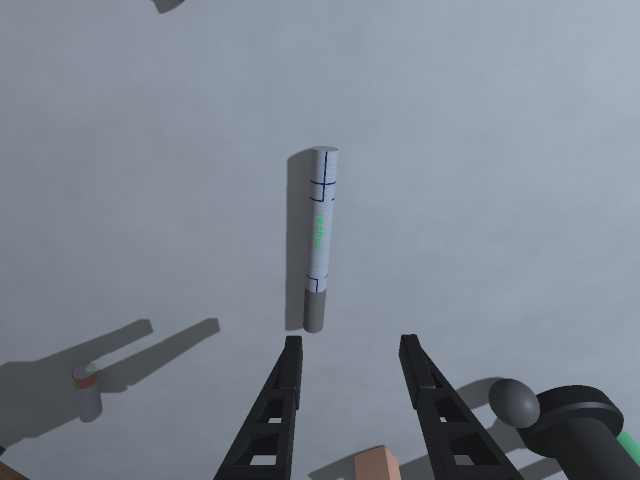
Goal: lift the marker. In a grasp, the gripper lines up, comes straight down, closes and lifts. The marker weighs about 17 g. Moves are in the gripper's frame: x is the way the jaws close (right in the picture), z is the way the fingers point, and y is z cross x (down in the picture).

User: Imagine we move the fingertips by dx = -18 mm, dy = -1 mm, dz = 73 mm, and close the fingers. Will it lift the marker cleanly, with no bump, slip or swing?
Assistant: No
